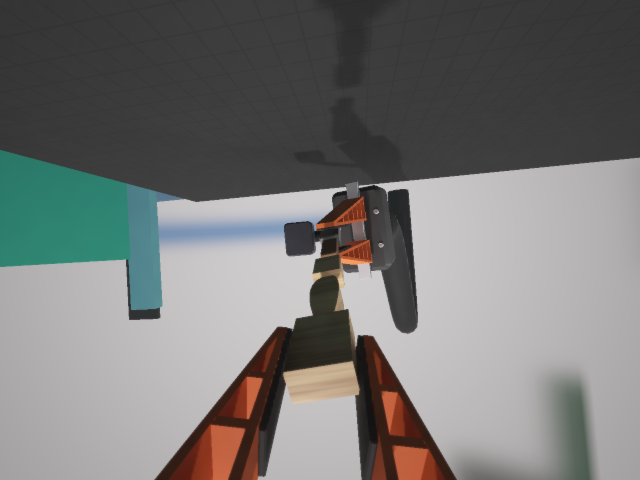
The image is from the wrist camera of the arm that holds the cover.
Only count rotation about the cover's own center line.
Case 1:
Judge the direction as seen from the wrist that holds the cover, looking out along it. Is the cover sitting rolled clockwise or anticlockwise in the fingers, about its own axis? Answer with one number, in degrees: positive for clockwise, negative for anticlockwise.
-18
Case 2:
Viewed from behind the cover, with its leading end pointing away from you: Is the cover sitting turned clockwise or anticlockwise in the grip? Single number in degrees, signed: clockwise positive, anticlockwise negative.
-18
